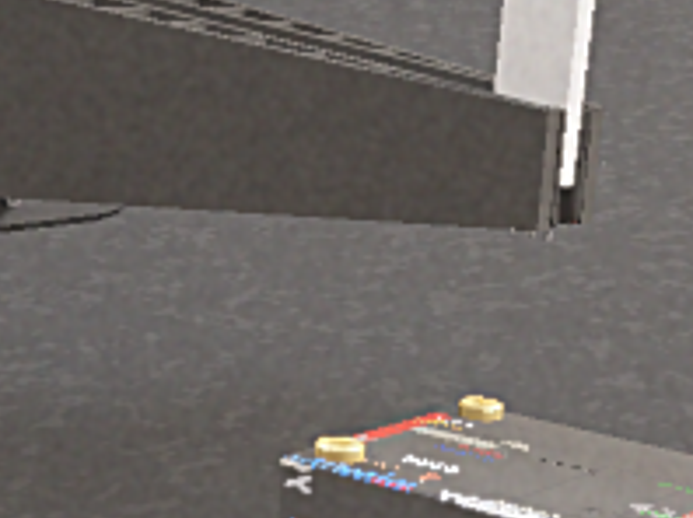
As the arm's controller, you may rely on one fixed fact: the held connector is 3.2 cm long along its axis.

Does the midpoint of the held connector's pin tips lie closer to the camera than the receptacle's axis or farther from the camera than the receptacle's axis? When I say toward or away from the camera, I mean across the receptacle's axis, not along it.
Farther

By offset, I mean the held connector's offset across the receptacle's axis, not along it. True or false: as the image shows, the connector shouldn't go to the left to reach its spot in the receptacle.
True

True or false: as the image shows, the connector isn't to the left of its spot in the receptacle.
False

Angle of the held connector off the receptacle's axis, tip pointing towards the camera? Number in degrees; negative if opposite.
-1

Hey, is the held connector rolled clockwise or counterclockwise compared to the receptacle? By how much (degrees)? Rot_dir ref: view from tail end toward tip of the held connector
0 deg
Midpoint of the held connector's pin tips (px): (522, 233)
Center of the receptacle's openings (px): (566, 465)
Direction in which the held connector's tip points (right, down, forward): [-0.10, 0.91, 0.40]
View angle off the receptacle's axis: 75 deg
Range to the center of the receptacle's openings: 30.0 cm
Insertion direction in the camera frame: [-0.08, 0.92, 0.38]
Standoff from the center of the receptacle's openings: 30 mm
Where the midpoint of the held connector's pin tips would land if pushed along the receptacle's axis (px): (502, 453)
